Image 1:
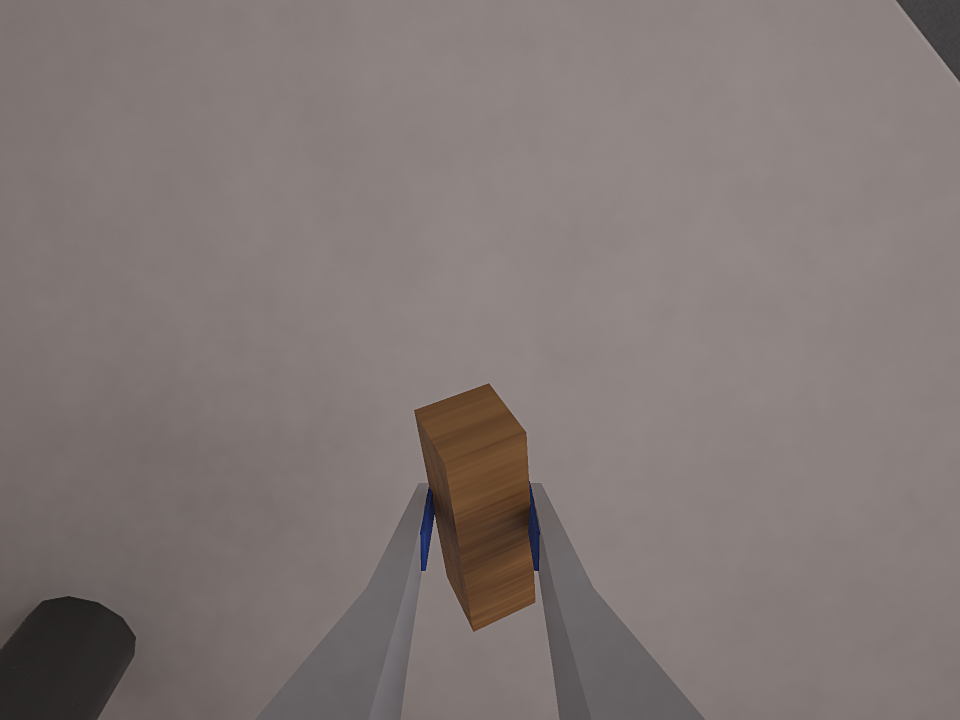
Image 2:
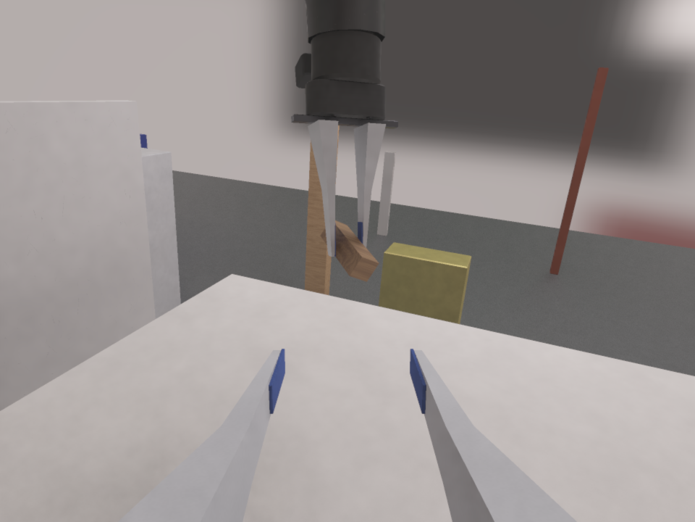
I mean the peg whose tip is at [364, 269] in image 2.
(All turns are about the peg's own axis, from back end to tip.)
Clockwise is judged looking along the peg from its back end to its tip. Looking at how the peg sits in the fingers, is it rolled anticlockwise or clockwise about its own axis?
anticlockwise
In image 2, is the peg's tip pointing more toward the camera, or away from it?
toward
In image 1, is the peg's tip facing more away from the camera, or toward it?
away
